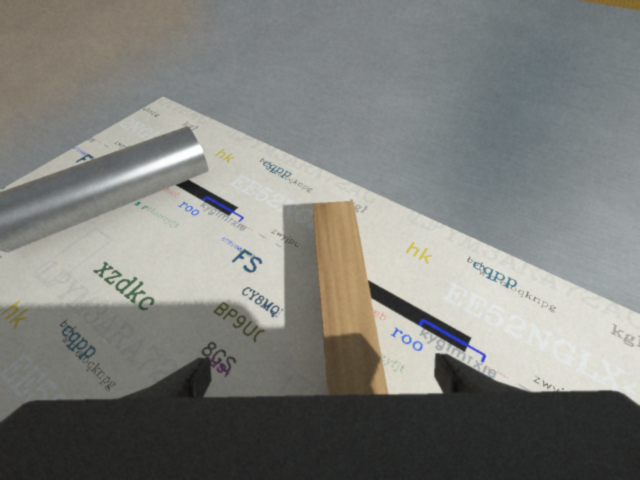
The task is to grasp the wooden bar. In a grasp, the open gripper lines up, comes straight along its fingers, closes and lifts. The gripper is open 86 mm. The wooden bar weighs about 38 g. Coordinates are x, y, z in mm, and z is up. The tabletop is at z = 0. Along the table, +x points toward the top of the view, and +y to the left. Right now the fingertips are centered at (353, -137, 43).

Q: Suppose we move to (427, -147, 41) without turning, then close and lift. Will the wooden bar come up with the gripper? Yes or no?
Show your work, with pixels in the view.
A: Open fingertips: (258, 224) and (425, 221)
Their height above the table: 41 mm
Way in: clear.
Between the pads: nothing. They close 23 mm to the side of it.
Answer: No

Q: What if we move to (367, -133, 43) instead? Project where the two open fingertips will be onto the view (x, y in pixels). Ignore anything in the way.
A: (208, 334) and (418, 330)

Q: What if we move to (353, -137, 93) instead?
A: (168, 304) and (474, 298)

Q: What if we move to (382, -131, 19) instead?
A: (222, 324) and (399, 321)
